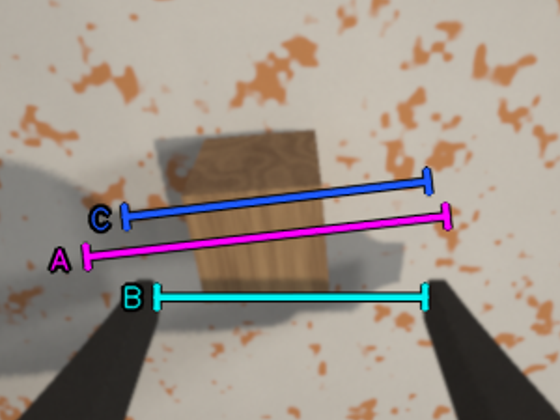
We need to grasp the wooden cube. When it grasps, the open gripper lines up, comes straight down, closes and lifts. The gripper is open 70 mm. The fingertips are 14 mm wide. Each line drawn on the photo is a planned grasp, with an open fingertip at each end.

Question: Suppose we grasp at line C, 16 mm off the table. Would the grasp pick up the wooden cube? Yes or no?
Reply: Yes
